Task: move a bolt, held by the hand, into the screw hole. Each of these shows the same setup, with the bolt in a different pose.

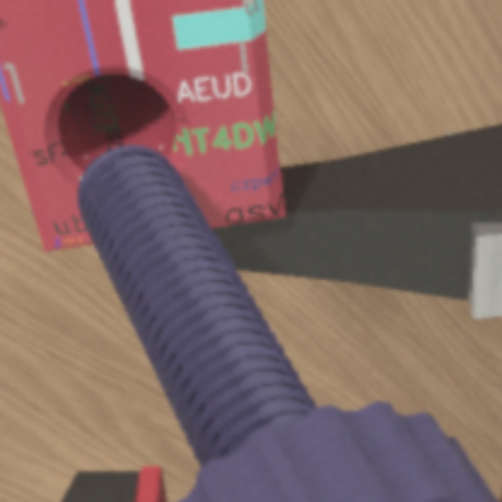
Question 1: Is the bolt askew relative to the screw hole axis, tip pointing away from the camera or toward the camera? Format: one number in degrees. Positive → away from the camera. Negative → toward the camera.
-1
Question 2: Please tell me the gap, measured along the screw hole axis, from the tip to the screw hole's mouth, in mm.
7.0 mm

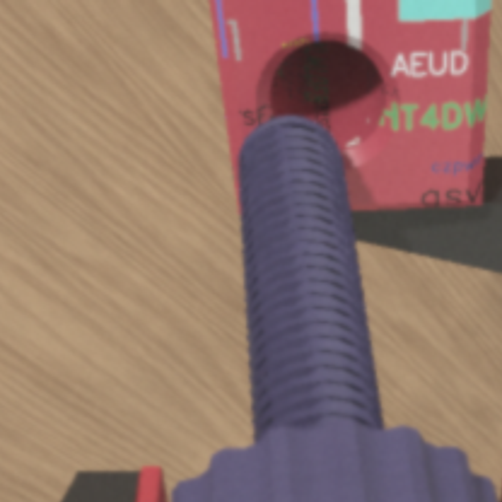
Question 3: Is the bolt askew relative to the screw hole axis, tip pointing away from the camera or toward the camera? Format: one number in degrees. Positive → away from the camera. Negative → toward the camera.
-3
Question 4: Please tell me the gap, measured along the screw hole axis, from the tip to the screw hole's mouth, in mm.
4.1 mm

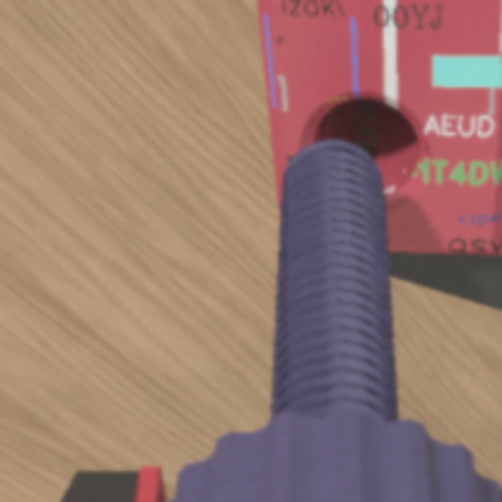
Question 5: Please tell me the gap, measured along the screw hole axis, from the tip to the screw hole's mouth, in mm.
12.4 mm
